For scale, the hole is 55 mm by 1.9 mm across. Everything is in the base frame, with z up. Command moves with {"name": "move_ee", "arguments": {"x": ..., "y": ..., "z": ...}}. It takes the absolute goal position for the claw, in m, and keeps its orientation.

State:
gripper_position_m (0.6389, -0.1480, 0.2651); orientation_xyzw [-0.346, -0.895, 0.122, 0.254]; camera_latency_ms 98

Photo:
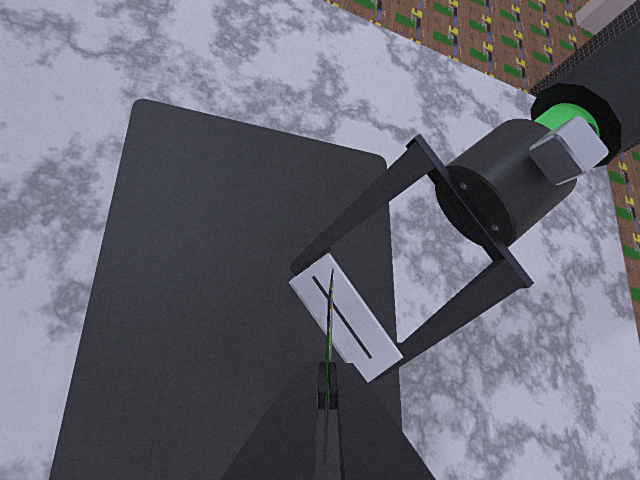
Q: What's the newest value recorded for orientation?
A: [-0.346, -0.895, 0.122, 0.254]
